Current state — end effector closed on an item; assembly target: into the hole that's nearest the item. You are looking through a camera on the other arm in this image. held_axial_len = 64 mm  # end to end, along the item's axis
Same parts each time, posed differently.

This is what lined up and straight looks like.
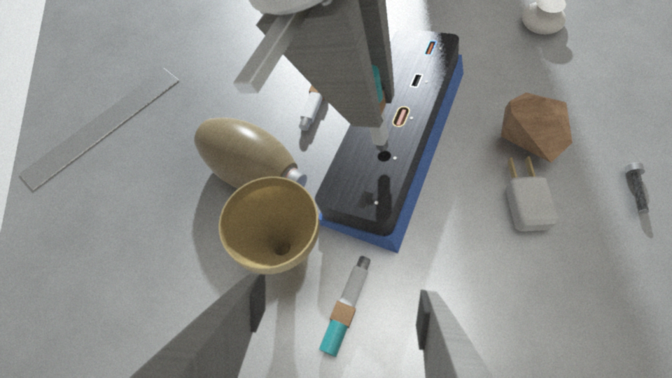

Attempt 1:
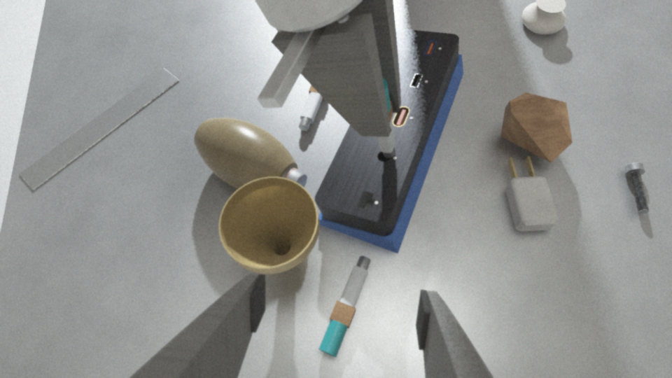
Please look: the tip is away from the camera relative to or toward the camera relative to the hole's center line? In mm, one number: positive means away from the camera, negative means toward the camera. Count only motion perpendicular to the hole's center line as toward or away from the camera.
+0.9
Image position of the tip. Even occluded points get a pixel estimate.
[389, 153]
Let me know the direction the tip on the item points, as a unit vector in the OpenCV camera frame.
[0.21, 0.49, 0.84]

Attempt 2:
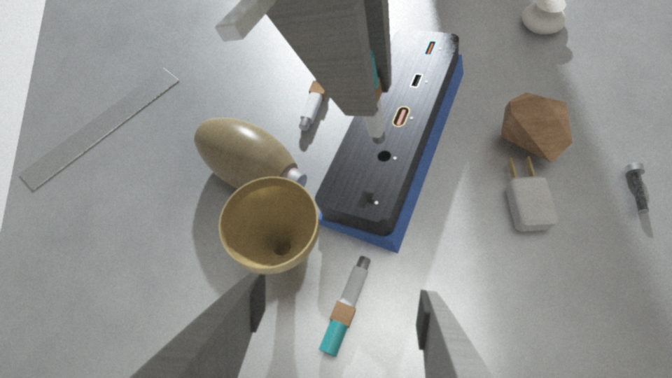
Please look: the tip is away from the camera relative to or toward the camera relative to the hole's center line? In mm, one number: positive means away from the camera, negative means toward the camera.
-5.4
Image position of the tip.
[378, 139]
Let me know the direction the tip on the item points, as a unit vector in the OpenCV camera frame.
[0.21, 0.52, 0.83]

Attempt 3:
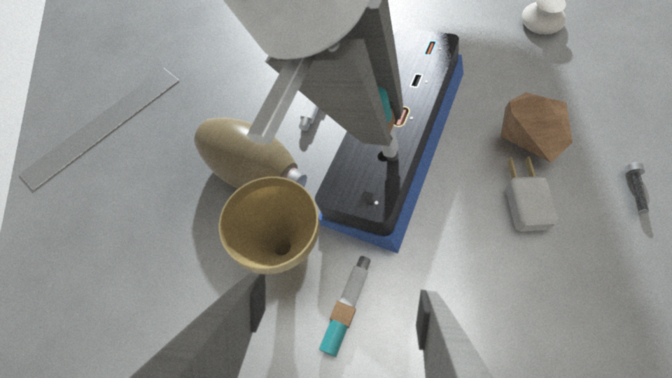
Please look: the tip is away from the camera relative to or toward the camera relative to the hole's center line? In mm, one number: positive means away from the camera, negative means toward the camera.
-2.6
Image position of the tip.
[392, 156]
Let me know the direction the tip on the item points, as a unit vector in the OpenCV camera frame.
[0.25, 0.42, 0.87]

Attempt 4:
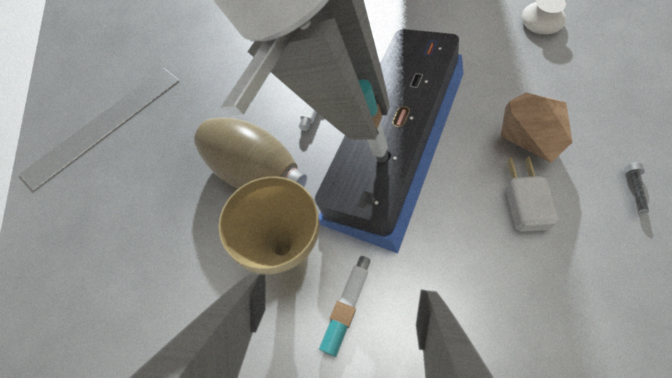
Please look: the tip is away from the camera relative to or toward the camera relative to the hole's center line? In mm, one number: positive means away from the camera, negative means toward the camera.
-2.1
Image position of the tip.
[382, 157]
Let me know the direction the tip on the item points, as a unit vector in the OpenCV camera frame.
[0.27, 0.53, 0.81]

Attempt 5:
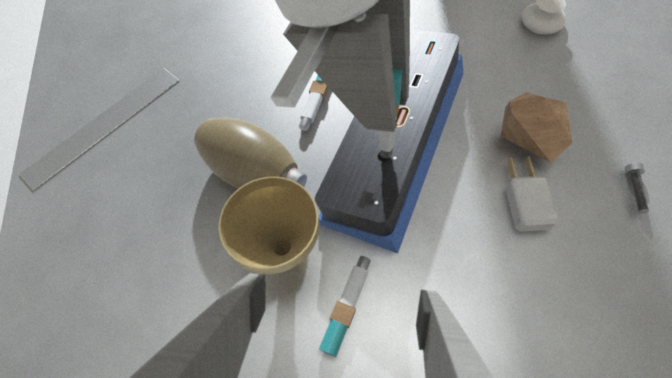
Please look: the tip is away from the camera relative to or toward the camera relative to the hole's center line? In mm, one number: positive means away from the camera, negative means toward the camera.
-0.8
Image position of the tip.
[386, 154]
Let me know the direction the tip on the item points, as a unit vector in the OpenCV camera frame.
[0.05, 0.61, 0.79]

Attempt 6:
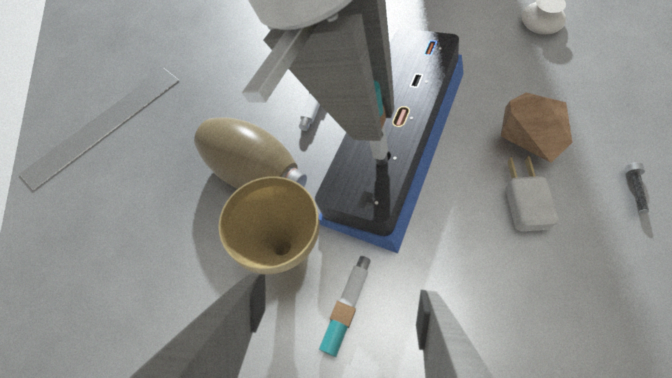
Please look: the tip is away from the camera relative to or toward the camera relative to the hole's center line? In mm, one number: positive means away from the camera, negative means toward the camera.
-4.0
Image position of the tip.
[381, 160]
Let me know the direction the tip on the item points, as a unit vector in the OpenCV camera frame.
[0.19, 0.55, 0.81]

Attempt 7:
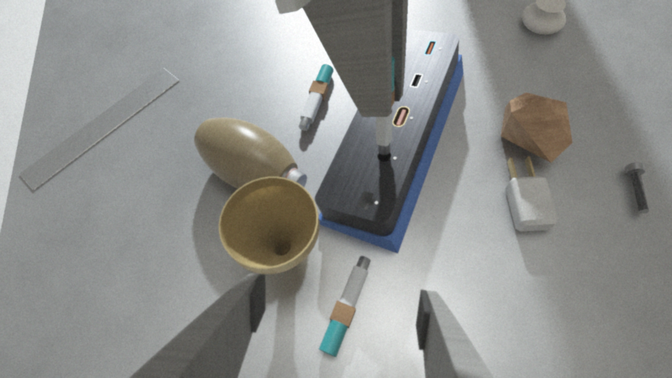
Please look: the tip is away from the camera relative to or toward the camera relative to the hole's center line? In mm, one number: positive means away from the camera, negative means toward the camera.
+1.3
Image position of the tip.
[384, 151]
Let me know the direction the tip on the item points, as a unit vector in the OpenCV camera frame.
[0.08, 0.74, 0.67]
